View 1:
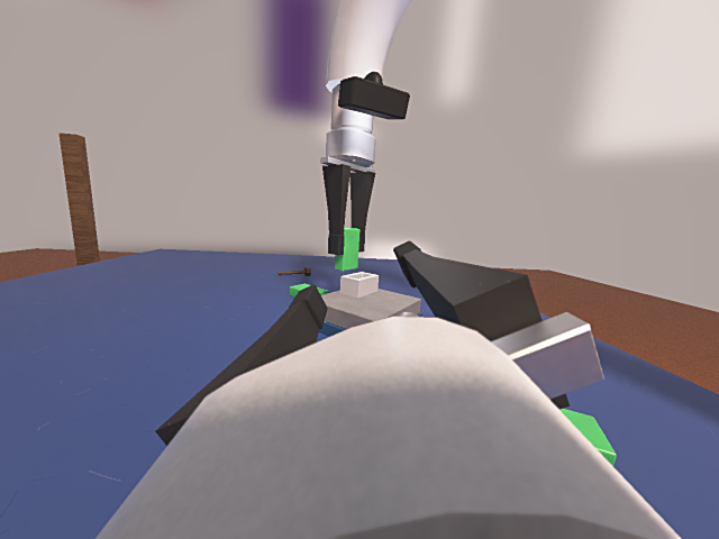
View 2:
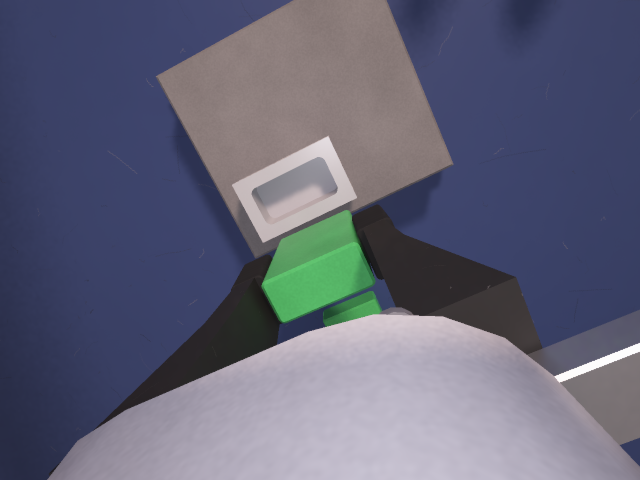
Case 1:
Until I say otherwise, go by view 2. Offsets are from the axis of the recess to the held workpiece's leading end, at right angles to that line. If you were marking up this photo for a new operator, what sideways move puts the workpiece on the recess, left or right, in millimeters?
Left, 10.8 mm
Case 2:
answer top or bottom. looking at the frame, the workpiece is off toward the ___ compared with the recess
bottom
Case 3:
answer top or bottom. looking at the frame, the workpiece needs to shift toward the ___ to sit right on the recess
top
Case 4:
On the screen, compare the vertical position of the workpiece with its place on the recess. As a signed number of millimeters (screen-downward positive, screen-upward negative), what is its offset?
+18.9 mm
